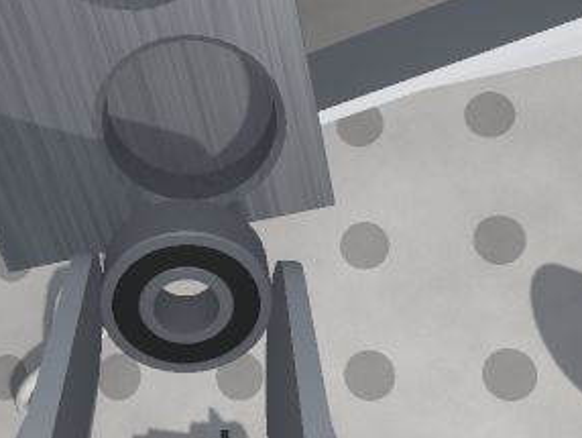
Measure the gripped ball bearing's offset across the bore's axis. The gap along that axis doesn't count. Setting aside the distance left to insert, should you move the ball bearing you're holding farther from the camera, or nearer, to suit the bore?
Nearer

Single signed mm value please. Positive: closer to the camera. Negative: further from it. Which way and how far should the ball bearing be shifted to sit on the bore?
19.2
